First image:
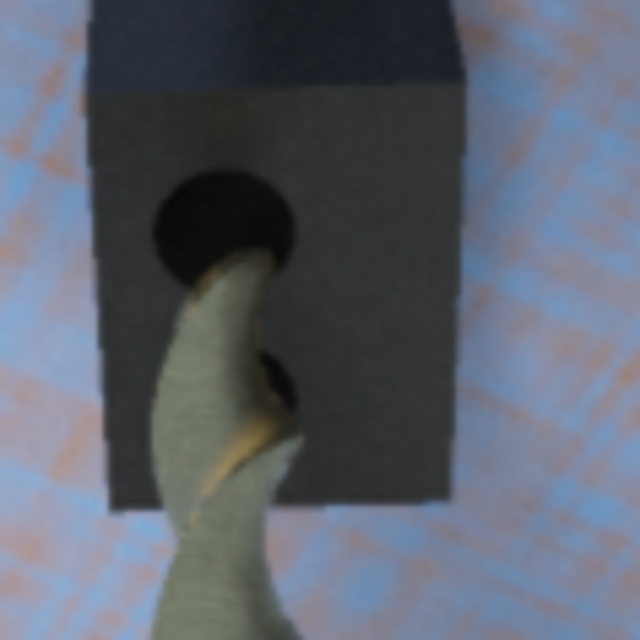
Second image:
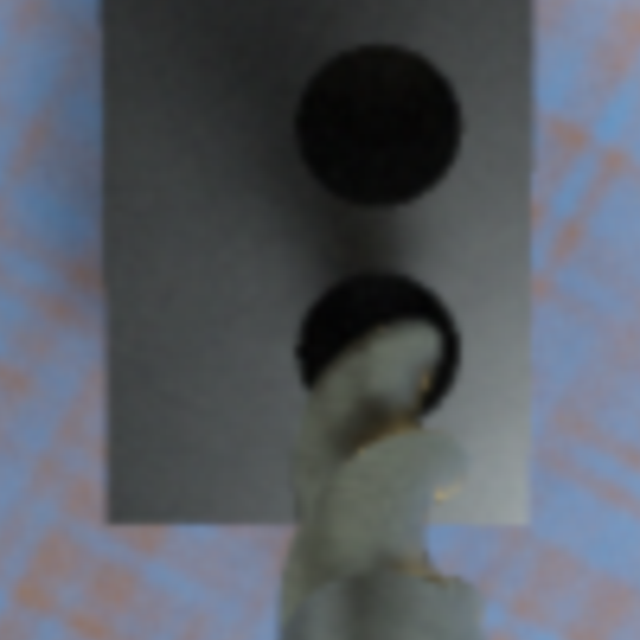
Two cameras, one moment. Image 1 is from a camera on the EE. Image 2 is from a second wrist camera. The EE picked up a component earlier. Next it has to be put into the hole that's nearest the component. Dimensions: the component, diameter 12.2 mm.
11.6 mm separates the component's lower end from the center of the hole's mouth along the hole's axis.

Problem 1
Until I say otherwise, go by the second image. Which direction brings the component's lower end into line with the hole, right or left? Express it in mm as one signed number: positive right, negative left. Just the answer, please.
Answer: -0.2

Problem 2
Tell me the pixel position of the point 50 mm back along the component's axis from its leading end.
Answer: (381, 600)

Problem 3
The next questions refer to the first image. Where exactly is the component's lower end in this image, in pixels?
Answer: (224, 299)

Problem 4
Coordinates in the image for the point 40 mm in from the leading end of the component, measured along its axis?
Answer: (231, 569)

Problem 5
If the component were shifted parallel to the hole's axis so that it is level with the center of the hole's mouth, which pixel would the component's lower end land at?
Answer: (222, 235)

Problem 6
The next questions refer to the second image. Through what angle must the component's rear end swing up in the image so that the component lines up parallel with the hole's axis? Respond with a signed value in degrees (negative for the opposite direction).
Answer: 0

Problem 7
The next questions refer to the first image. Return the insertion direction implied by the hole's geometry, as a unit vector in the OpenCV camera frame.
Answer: [-0.01, -0.63, 0.78]

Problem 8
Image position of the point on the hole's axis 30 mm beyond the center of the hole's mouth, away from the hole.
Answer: (230, 411)

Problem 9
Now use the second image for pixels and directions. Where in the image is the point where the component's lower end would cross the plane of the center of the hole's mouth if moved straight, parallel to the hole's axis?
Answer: (380, 350)

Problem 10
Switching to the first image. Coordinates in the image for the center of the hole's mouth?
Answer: (224, 234)

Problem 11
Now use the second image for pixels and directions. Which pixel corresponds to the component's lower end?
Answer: (380, 388)

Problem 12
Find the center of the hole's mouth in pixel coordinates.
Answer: (378, 351)
